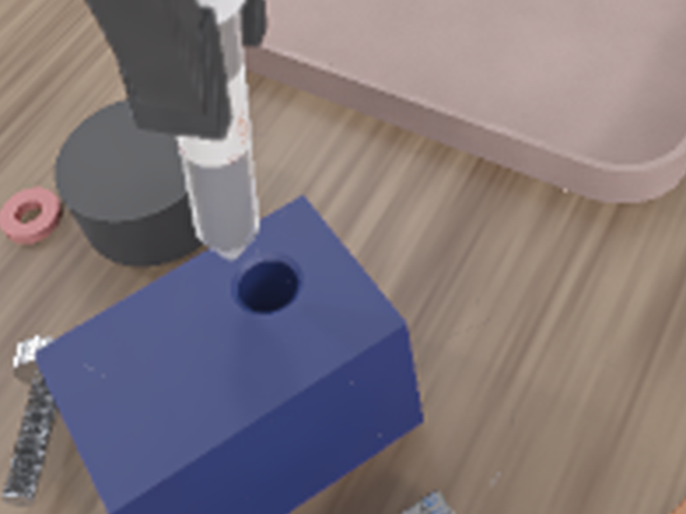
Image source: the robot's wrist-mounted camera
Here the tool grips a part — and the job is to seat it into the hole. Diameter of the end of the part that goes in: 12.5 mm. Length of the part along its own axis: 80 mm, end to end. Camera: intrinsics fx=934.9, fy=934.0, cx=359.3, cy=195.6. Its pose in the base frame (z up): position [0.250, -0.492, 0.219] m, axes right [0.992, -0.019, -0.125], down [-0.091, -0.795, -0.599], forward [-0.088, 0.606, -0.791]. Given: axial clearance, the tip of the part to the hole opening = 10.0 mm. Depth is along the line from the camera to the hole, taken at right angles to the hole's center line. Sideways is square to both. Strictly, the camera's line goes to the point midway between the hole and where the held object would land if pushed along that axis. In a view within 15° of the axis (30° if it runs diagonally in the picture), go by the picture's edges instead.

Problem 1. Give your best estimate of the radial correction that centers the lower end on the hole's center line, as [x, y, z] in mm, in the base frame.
[5.5, -1.6, 0.0]

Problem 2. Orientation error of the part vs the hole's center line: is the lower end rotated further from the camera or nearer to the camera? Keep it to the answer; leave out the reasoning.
further

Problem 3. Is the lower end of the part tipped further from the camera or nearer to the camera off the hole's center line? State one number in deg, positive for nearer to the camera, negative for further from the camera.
-6

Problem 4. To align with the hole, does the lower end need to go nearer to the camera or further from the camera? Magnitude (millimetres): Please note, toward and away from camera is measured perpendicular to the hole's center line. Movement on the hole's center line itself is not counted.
nearer, 3.5 mm

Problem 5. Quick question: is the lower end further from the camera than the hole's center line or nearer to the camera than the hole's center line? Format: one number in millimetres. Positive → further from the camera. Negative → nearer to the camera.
3.5

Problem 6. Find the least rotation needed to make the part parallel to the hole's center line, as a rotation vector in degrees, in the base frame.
[-3, -9, 0]

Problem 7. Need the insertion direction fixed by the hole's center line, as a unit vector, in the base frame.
[0.00, 0.00, -1.00]

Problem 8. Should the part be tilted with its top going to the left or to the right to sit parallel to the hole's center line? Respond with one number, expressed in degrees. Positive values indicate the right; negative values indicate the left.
-8

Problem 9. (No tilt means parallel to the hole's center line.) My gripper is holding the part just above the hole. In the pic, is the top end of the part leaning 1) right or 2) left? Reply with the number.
1

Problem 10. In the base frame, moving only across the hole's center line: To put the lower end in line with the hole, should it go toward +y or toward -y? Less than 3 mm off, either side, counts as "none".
none
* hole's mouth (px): (266, 282)
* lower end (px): (231, 253)
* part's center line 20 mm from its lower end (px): (223, 199)
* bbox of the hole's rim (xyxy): [236, 256, 297, 309]
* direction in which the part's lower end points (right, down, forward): [-0.04, 0.57, 0.82]
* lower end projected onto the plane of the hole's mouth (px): (242, 278)
